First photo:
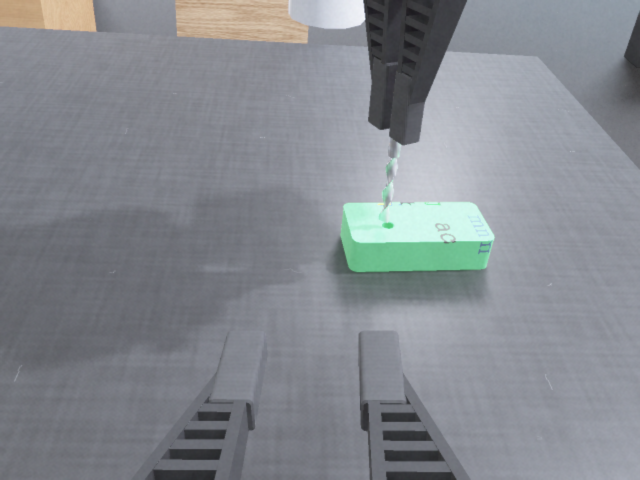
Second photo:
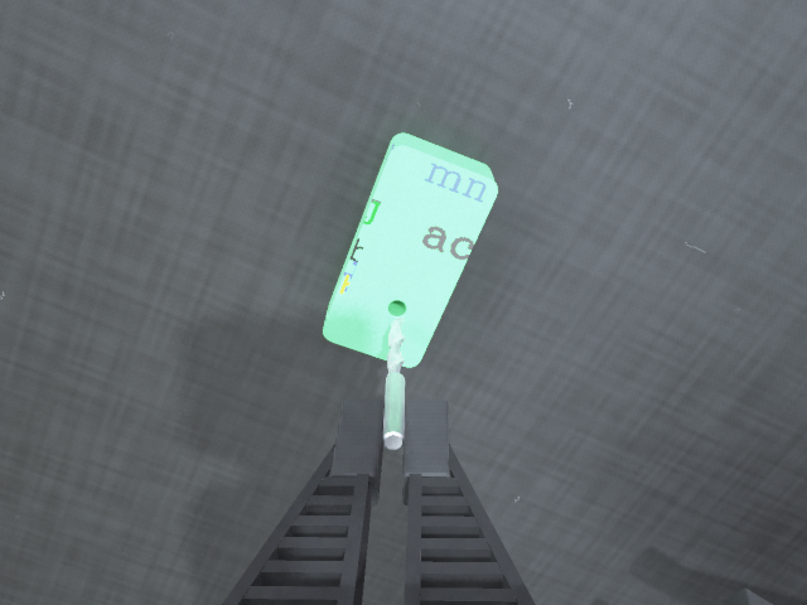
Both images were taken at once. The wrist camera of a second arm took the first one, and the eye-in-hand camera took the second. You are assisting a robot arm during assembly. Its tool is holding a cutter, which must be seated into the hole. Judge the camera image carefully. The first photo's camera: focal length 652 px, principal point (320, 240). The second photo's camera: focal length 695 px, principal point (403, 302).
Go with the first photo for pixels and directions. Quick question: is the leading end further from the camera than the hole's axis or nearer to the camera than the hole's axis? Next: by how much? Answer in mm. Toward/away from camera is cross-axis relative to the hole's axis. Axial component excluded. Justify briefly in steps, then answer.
The first photo: leading end at (383, 220), hole at (387, 225)
The second photo: leading end at (397, 322), hole at (397, 309)
Let g be the gap along the axis, d the offset away from the first photo's camera, and s the offset to the right in the first photo
s ≈ -2.2 mm
In the first photo it looks 1.8 mm out along the axis: 0.84 g + 0.55 d = 1.8
In the second photo it looks 4.1 mm out along the axis: 0.44 g - 0.53 d - 0.73 s = 4.1
Solving: g = 3.4 mm, d = -1.9 mm
Answer: 1.9 mm nearer
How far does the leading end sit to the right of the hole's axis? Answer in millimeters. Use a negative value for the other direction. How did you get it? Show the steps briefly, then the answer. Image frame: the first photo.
Leading end at (383, 220), hole at (387, 225)
Gap along the axis ≈ 3.4 mm
Pushed straight in, it lands at (382, 226)
Its miss has a component of 5.0 px to the left
Scale that way ≈ 2.23 px/mm
Offset = 5.0 / 2.23 = 2.2 mm
Answer: -2.2
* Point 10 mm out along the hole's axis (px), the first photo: (390, 206)
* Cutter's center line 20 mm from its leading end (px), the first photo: (389, 181)
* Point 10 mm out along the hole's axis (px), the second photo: (396, 324)
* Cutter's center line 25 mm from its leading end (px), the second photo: (395, 365)
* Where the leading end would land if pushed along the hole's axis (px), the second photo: (397, 317)
